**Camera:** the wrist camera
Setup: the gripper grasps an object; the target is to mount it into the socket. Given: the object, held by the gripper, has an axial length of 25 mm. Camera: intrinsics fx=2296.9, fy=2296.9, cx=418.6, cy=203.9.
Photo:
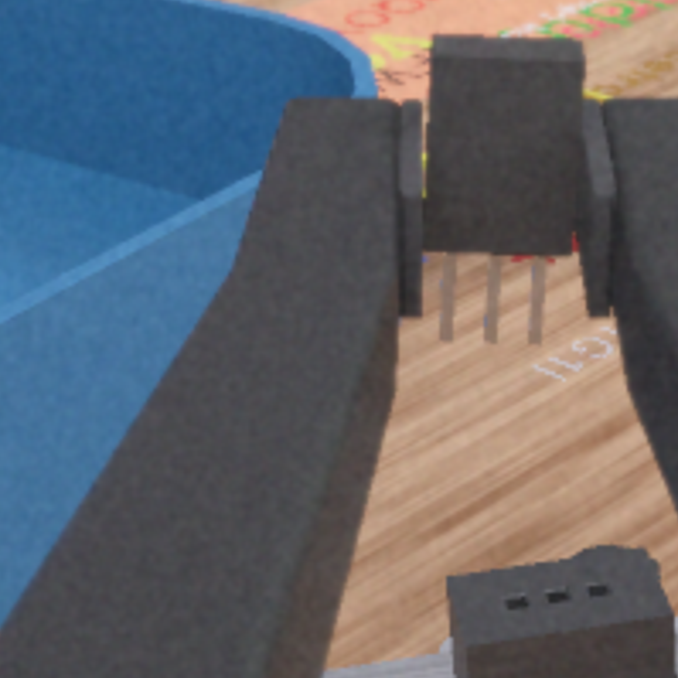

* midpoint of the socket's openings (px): (557, 595)
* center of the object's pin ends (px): (490, 340)
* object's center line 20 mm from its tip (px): (504, 104)
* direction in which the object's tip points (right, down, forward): [-0.04, 0.91, 0.40]
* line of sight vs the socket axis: 56°
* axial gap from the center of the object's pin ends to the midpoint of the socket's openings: 25 mm
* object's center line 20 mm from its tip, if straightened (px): (472, 106)
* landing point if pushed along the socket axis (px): (510, 606)
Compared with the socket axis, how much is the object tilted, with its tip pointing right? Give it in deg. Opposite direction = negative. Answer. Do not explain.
-7
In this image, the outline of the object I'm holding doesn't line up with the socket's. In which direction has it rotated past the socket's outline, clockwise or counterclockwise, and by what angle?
Clockwise, 8°.
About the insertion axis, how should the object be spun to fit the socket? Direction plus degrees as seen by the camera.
CCW 8°
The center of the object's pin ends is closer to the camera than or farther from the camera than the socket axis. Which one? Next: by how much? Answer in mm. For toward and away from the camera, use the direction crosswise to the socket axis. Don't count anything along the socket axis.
closer, 1 mm
